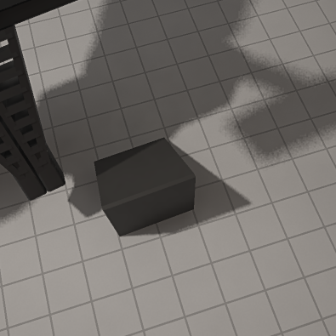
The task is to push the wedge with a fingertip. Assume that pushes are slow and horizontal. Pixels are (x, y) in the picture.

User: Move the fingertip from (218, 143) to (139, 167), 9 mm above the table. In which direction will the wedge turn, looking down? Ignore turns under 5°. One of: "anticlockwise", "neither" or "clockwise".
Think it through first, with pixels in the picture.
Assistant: In the picture, it goes mostly left.
The center of mass is at (144, 186). Projected to the push's height, it's at (145, 190).
The push's line passes above the center of mass.
Pushing left, above the center of mass, turns it counterclockwise.
Answer: anticlockwise
